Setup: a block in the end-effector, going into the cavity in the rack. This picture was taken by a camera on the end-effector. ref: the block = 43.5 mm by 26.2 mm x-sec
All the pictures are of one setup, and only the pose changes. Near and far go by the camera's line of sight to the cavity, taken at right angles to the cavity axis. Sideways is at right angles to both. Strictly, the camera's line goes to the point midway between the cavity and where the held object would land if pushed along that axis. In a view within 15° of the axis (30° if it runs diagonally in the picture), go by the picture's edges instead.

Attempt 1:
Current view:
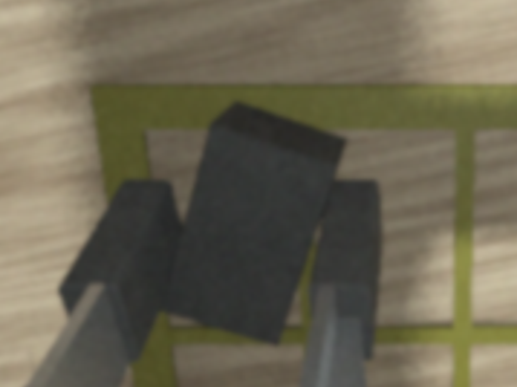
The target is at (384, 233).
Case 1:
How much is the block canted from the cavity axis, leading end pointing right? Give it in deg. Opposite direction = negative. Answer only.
-1
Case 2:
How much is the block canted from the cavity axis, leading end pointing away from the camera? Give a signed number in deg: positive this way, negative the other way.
0
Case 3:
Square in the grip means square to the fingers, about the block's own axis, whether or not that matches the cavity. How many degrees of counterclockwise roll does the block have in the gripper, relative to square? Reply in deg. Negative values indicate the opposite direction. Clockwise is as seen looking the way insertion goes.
-20
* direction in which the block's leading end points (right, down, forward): [-0.03, -0.34, 0.94]

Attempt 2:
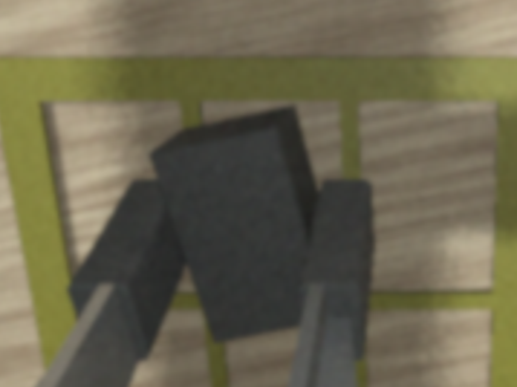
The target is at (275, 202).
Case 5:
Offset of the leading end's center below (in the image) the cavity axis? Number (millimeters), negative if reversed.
-3
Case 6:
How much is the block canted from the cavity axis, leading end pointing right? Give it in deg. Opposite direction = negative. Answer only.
0
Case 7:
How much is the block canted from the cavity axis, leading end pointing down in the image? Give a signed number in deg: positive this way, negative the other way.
0
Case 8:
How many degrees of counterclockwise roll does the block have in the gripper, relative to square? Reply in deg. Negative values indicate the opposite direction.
+12
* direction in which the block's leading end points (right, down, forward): [-0.01, -0.32, 0.95]

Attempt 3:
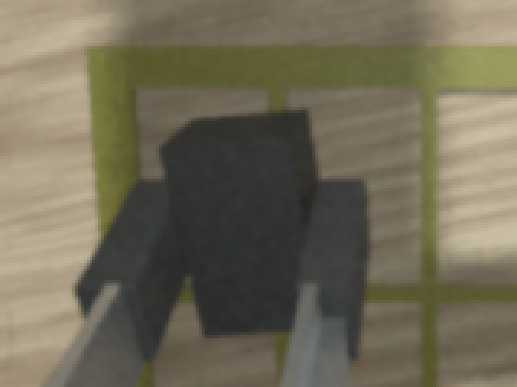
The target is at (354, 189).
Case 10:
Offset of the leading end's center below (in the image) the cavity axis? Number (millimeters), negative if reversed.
+1
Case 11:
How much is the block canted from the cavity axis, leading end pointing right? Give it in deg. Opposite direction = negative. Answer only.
+1
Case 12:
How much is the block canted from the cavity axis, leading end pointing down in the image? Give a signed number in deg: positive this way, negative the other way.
-13
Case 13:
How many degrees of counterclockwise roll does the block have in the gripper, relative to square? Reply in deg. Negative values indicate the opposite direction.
+5
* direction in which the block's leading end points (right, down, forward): [0.01, -0.37, 0.93]

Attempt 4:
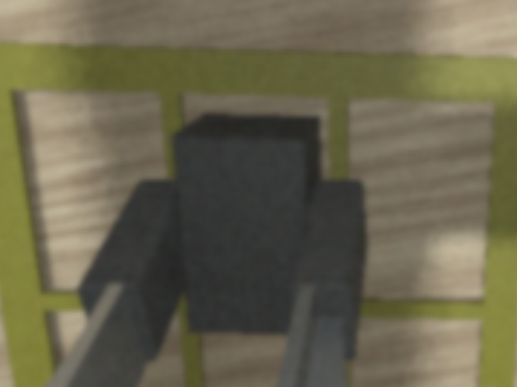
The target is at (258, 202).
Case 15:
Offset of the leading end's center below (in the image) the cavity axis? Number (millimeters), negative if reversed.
0
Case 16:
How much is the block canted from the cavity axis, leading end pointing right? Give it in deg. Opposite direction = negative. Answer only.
0
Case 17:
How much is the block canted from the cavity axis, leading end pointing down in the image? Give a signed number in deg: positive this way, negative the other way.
0
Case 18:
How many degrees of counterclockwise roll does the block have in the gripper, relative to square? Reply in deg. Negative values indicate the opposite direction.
-2
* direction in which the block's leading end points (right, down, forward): [-0.01, -0.32, 0.95]

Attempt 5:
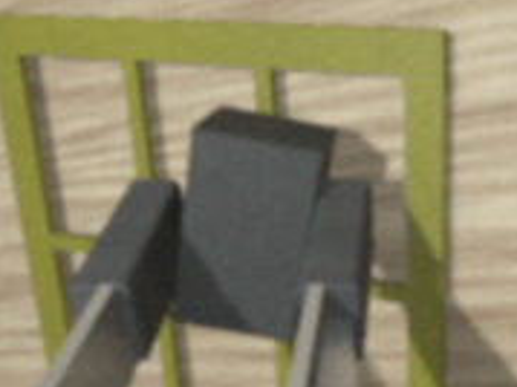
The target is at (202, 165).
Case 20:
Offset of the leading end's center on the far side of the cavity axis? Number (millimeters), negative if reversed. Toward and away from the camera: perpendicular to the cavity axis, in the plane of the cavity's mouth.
-18
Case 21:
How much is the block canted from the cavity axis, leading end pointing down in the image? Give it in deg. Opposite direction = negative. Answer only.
-9
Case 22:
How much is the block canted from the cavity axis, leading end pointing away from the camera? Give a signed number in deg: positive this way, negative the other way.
+18
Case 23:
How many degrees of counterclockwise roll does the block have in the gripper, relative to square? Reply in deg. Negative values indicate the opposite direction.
-12
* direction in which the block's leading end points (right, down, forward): [-0.01, -0.32, 0.95]

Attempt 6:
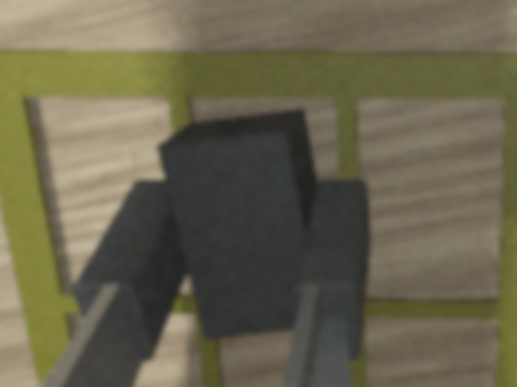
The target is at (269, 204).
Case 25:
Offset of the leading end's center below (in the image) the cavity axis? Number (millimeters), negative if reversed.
0
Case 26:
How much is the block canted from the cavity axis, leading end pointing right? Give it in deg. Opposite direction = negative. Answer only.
-2
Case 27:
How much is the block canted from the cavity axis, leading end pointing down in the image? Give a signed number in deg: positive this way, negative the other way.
+2
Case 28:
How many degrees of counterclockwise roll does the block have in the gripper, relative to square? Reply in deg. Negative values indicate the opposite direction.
+7
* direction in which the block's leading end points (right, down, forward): [-0.01, -0.32, 0.95]

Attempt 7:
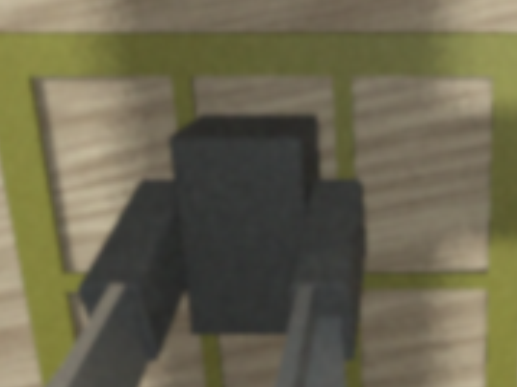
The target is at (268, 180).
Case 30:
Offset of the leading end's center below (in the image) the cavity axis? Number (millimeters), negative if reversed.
+3
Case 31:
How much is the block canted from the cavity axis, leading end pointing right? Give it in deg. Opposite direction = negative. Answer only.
0
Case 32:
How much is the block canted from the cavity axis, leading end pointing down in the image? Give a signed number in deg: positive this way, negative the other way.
0
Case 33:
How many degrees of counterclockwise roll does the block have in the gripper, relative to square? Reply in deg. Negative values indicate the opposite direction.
0
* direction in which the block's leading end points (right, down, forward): [0.00, -0.32, 0.95]

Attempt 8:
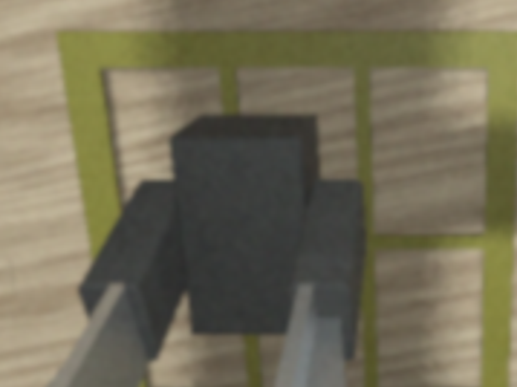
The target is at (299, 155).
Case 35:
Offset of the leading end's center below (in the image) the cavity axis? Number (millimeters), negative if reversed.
0
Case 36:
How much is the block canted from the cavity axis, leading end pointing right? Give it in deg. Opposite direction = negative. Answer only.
0
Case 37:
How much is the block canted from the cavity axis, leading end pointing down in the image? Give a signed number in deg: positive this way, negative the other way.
0
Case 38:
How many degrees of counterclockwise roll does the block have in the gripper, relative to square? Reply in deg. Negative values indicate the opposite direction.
0
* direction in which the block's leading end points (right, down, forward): [-0.01, -0.32, 0.95]
